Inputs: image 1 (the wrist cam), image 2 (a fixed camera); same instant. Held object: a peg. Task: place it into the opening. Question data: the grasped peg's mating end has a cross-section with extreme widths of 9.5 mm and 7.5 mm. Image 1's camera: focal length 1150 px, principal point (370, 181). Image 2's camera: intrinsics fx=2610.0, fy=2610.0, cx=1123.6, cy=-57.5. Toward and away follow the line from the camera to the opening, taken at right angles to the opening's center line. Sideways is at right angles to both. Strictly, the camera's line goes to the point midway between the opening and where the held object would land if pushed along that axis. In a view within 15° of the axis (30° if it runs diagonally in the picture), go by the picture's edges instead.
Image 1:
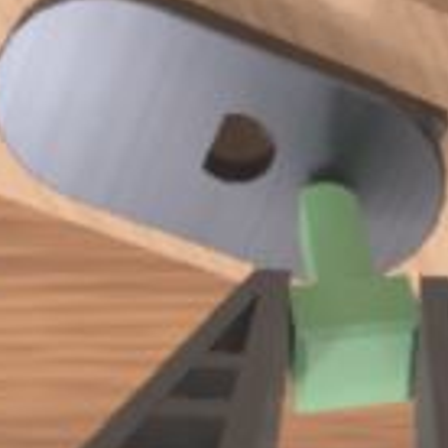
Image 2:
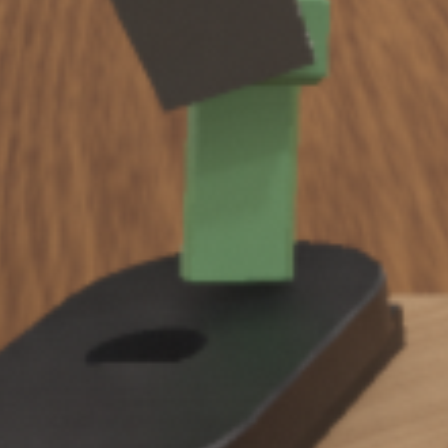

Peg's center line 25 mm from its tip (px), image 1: (355, 363)
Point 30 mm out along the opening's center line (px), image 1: (212, 296)
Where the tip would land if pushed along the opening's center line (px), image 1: (321, 204)
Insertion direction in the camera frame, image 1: [-0.02, -0.52, 0.86]

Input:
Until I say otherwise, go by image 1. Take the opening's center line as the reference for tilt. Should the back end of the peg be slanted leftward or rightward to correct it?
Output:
It should be slanted leftward.

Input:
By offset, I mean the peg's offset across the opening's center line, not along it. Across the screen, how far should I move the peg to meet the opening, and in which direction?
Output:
11 mm to the left

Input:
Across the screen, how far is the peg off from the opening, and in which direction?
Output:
11 mm to the right
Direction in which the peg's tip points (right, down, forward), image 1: [-0.18, -0.64, 0.75]

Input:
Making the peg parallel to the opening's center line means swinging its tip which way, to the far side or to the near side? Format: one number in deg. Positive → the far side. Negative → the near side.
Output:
8
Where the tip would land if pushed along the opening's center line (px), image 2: (239, 294)
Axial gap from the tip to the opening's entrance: 2 mm
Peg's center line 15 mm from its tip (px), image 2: (243, 111)

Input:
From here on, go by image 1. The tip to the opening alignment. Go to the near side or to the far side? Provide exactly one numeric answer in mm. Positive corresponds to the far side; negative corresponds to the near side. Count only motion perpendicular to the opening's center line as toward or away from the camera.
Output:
-7

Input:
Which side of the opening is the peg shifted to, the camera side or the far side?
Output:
The far side, 7 mm.
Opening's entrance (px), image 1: (235, 149)
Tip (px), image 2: (237, 277)
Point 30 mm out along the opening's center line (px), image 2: (98, 9)
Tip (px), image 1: (321, 211)
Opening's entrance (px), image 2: (146, 349)

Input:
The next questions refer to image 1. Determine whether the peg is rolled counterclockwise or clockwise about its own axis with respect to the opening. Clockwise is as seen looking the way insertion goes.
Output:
Counterclockwise

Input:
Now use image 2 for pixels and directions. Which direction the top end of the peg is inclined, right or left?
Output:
It is inclined to the right.
